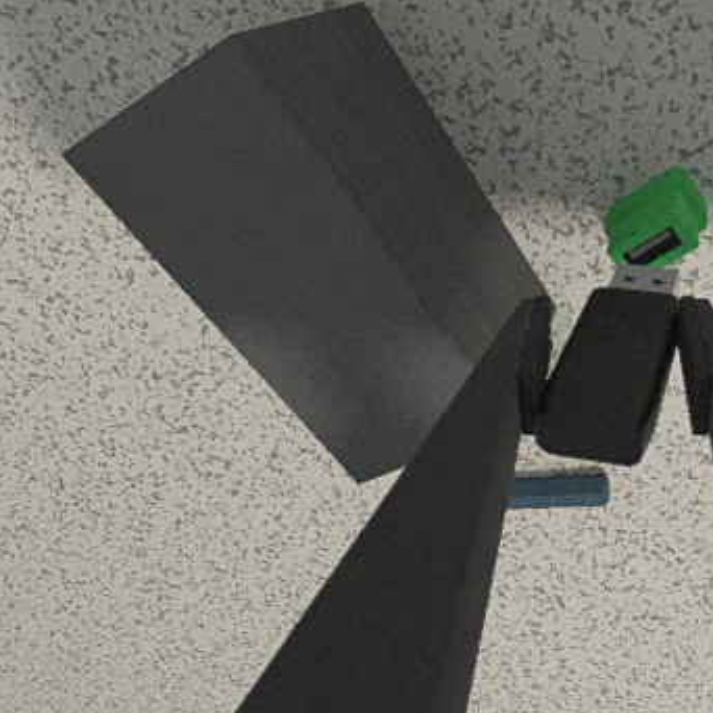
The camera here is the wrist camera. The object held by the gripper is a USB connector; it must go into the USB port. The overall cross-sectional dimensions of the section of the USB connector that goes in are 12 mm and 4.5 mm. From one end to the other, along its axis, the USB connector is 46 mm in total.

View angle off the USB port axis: 24°
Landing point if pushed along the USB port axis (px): [652, 249]
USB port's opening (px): [652, 249]
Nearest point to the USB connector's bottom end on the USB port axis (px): [648, 275]
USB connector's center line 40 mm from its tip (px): [597, 412]
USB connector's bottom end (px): [648, 276]
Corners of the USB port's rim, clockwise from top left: [621, 255], [671, 225], [683, 243], [633, 272]
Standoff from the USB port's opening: 12.2 mm
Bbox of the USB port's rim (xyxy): [621, 225, 683, 272]
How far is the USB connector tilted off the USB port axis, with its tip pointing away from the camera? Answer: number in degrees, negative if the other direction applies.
-5
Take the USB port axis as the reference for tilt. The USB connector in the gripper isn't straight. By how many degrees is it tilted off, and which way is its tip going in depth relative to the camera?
5°, tip toward the camera
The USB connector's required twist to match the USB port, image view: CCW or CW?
CCW
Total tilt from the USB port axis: 8°
